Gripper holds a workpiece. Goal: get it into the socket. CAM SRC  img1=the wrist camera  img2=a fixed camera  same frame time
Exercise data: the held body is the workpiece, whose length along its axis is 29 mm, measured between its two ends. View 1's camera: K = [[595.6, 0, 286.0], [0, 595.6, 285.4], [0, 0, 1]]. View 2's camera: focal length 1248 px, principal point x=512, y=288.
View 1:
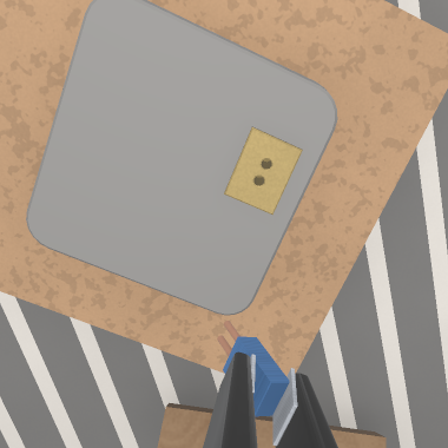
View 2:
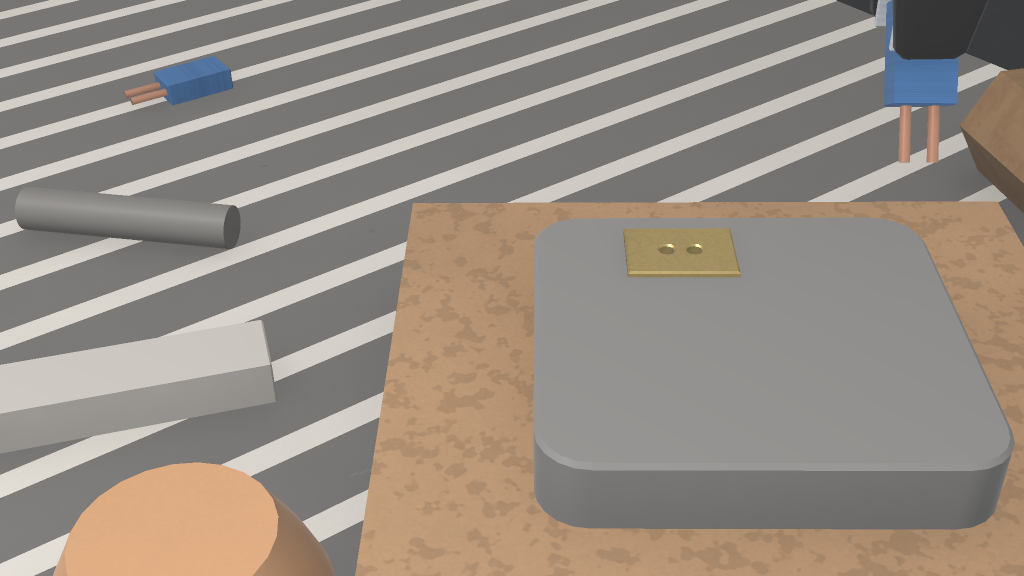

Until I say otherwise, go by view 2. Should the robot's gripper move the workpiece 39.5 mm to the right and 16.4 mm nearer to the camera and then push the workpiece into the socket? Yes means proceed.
No. That move goes the wrong way. Tilt the workpiece's back end 7° to the right and 30° nearer to the camera, pivoting on its tip. Shift the workpiece 39.5 mm to the left and 16.4 mm nearer to the camera. Then guide it straight in.
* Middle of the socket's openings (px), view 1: x=262, y=172
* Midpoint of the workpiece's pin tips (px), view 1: x=223, y=330
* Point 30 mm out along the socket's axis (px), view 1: x=262, y=202
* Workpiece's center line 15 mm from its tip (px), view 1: x=247, y=364
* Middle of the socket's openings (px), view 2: x=680, y=249
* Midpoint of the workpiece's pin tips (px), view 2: x=918, y=162
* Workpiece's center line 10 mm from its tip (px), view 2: x=919, y=106
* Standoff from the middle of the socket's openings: 14.2 mm
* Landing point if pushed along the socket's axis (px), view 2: x=904, y=229
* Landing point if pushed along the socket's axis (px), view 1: x=226, y=308
